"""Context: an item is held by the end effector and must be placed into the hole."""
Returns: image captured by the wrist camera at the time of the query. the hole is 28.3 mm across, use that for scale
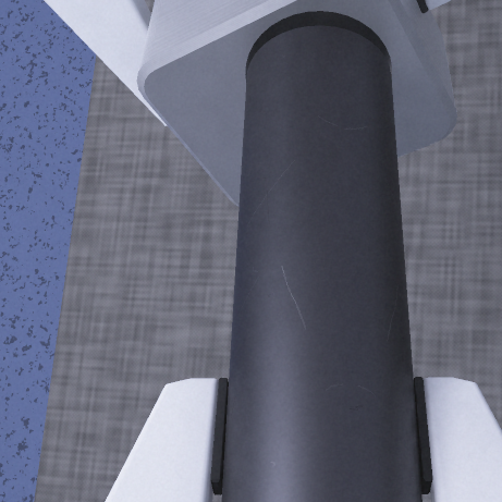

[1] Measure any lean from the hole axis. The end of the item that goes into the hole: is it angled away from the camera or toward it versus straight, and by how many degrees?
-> Toward the camera, 8°
